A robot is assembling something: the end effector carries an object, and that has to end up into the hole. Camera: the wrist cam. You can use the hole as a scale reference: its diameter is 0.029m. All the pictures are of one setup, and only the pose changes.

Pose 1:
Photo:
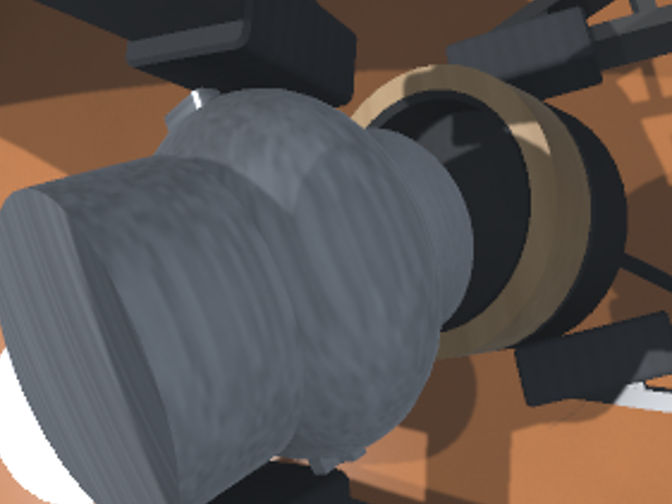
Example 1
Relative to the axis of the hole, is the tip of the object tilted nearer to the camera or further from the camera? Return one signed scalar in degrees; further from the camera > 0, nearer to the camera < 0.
3

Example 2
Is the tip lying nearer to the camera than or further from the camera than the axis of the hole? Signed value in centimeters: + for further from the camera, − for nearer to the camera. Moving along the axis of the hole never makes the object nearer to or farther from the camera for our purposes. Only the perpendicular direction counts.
0.12

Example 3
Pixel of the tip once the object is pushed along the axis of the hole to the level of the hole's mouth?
(411, 235)

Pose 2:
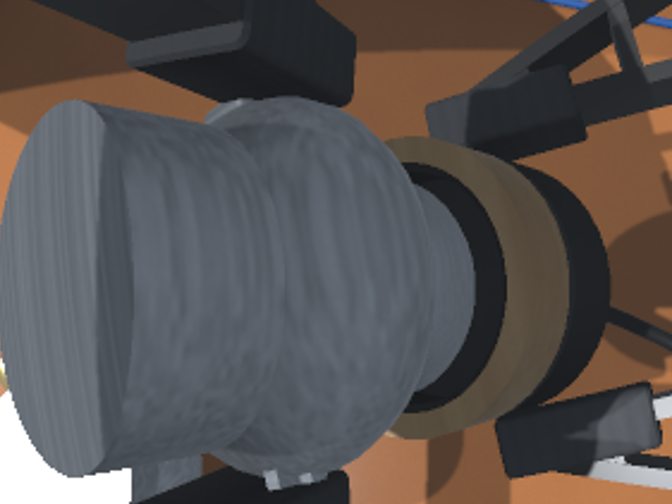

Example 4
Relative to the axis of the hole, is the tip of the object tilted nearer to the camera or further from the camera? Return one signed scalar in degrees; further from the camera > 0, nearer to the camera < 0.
0

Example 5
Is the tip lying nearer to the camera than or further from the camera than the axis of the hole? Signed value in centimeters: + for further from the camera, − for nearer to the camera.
0.00

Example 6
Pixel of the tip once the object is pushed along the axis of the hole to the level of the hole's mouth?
(398, 287)

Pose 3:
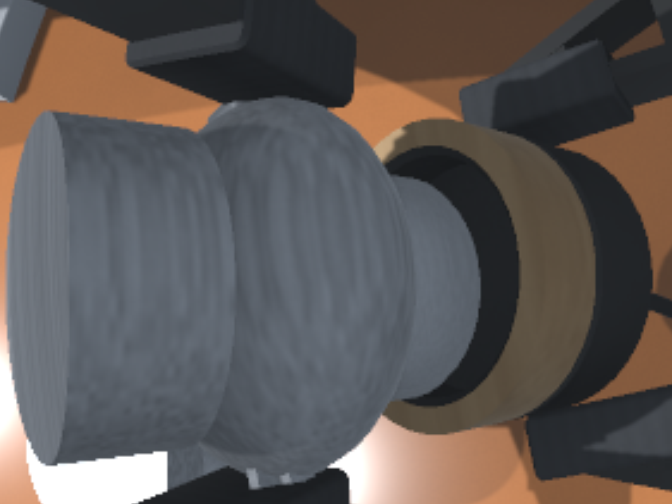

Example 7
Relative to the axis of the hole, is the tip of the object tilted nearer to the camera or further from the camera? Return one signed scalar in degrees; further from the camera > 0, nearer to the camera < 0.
0

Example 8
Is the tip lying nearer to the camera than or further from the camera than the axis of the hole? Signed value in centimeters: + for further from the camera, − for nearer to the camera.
0.15

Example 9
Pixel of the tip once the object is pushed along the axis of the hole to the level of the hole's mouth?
(409, 288)

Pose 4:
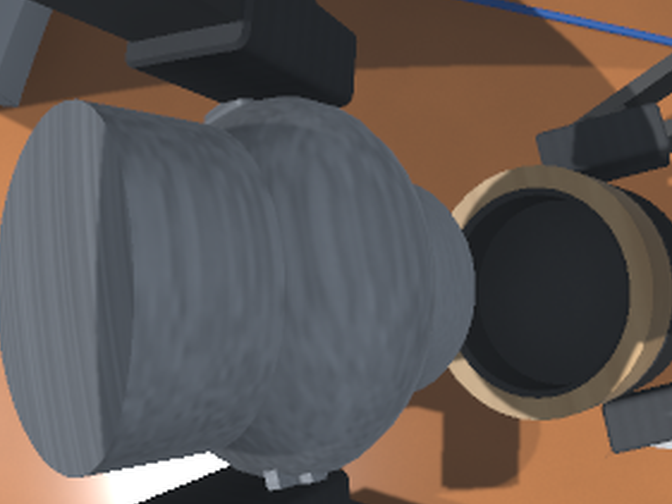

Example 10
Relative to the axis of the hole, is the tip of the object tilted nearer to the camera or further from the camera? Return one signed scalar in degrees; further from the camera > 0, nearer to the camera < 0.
0

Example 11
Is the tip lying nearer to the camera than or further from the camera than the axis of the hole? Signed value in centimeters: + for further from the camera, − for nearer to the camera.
0.61

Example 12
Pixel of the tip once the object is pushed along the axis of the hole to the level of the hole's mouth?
(494, 287)

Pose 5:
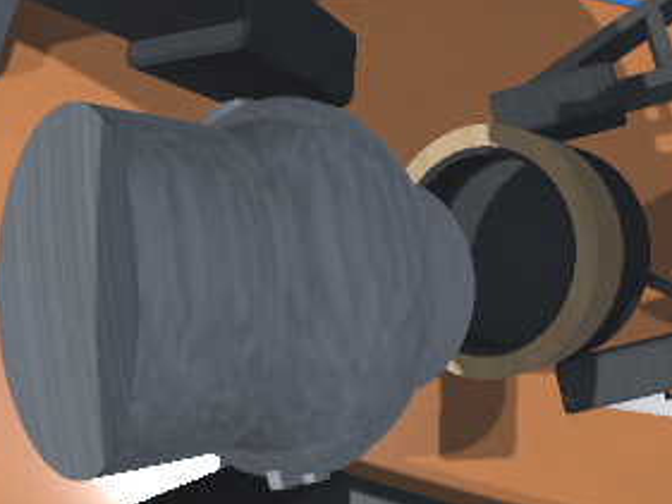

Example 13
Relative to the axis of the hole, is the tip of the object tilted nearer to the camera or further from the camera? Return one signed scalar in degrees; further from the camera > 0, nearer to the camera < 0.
0

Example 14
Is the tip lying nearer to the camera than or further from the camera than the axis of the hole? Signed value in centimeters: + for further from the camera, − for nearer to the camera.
0.01

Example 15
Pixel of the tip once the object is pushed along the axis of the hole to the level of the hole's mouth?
(478, 280)
